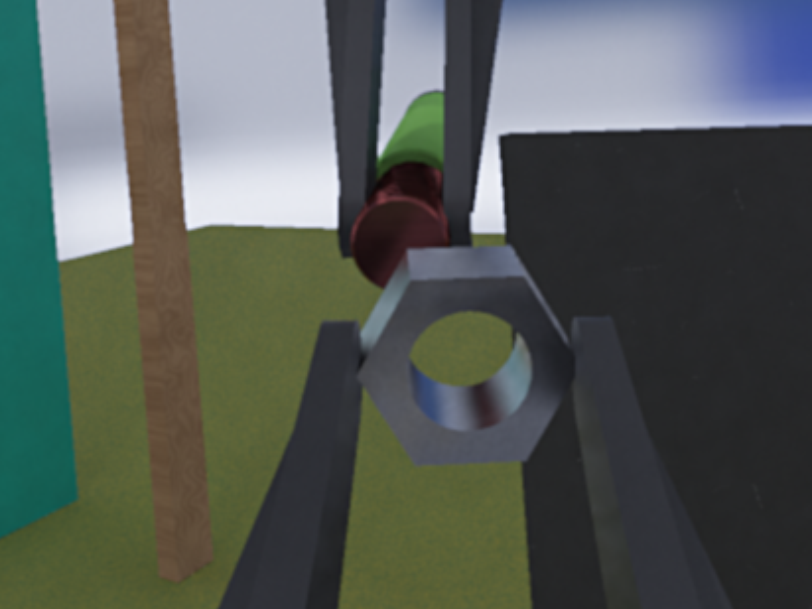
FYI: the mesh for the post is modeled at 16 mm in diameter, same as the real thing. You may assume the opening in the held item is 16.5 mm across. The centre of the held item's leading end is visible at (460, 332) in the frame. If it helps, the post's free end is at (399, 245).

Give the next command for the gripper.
Swing the held item's tail end 6 degrees left, pivoting on its leading end. Shift the held item 11.3 mm left and 8.0 mm closer to the camera. Then guide it straight on.
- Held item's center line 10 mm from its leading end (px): (466, 360)
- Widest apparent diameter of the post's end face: 93 px
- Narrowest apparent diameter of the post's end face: 90 px
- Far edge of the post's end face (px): (391, 289)
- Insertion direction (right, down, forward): [0.06, -0.10, 0.99]
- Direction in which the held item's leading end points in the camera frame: [-0.04, -0.14, 0.99]
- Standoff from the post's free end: 11.4 mm
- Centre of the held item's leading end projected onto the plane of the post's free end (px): (461, 307)
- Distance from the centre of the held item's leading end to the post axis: 13.8 mm
